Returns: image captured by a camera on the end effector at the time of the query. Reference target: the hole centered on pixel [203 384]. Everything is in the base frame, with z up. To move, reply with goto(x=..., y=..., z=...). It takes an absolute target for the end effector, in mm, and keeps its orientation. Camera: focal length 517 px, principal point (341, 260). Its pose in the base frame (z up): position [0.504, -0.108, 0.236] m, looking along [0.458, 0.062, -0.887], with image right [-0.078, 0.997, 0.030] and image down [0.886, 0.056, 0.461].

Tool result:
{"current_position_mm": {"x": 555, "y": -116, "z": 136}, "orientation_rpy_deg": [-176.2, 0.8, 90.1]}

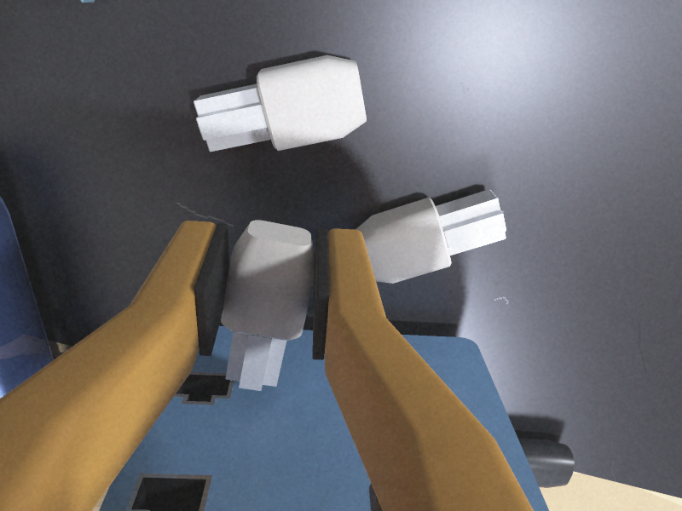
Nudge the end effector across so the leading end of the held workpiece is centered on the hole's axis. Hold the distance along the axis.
goto(x=555, y=-128, z=135)

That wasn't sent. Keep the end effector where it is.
goto(x=555, y=-116, z=136)

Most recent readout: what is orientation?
[-176.2, 0.8, 90.1]
